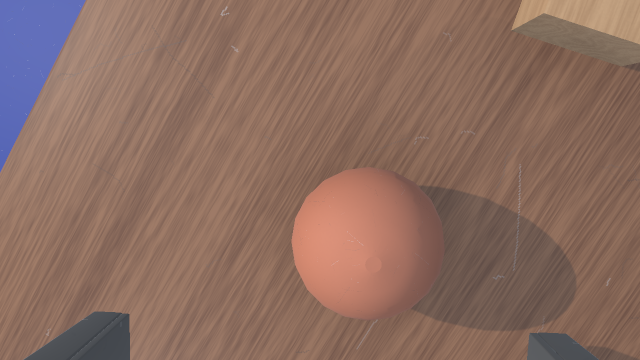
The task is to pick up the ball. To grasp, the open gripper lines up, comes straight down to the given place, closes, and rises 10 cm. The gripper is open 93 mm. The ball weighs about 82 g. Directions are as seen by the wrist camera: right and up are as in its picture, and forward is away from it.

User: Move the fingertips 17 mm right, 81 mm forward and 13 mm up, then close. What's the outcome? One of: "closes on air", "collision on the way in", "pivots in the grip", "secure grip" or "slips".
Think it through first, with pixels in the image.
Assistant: Open fingertips: [251, 240] and [477, 249]
Their height above the table: 38 mm
Way in: clear.
The fingers overlap it by 26 mm from their tips.
Width at the pads: 61 mm
Once gripped, the pads press on it about 10° from head-on.
Weight: about 82 g
Center of mass: [367, 241], 2 mm horizontally from the middle of where it's gripped
The pads can hold that.
Answer: secure grip
